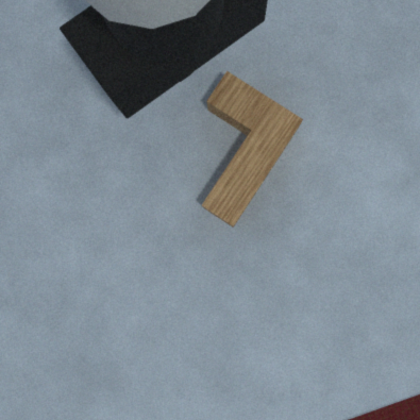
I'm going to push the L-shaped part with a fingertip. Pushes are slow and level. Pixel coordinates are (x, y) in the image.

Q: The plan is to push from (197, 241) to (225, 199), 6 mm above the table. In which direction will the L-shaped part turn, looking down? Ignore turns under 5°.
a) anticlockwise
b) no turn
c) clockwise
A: b
